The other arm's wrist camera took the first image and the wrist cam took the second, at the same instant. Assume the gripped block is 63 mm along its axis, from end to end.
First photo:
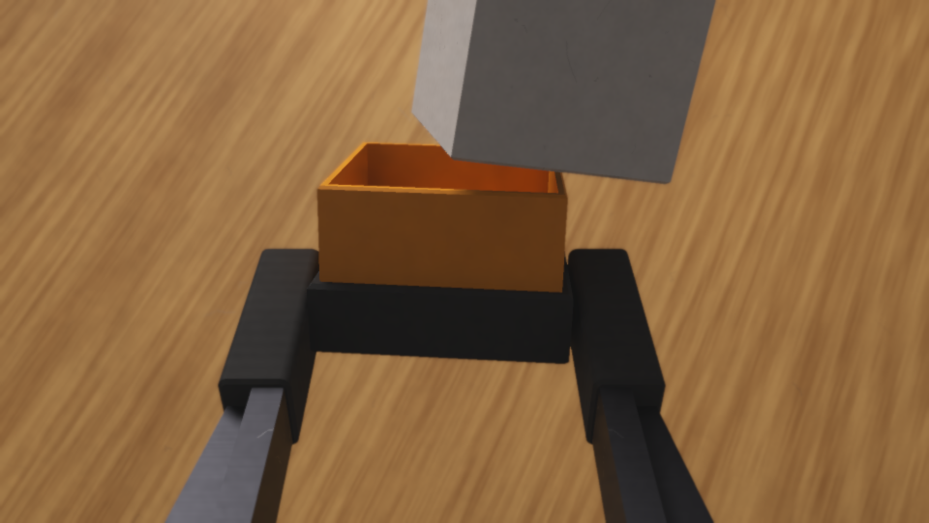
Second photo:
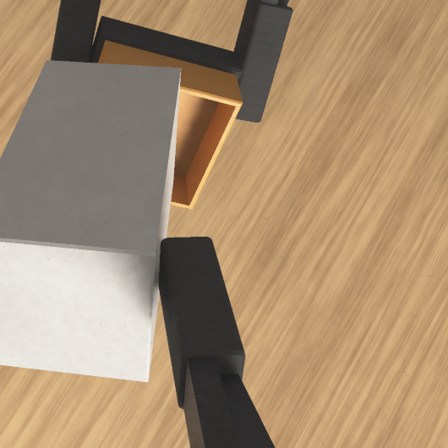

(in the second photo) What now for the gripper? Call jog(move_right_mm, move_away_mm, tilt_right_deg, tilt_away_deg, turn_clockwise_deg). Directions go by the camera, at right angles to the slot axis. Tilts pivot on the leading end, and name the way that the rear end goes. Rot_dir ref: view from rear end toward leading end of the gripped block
jog(9.1, 9.4, 8, 2, 16)
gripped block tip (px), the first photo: [529, 147]
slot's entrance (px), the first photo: [451, 165]
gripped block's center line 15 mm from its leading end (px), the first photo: [550, 41]
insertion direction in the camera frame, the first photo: [-0.02, 0.95, 0.31]
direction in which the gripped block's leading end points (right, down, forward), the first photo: [-0.16, 0.94, 0.31]
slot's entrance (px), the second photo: [151, 144]
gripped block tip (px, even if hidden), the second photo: [112, 122]
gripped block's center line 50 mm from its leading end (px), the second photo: [75, 261]
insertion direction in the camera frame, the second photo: [0.03, -0.64, 0.77]
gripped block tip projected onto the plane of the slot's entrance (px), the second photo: [112, 112]
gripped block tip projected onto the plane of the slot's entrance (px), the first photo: [528, 176]
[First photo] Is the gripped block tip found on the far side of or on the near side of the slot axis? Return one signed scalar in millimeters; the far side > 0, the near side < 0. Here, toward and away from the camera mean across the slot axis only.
-6.1
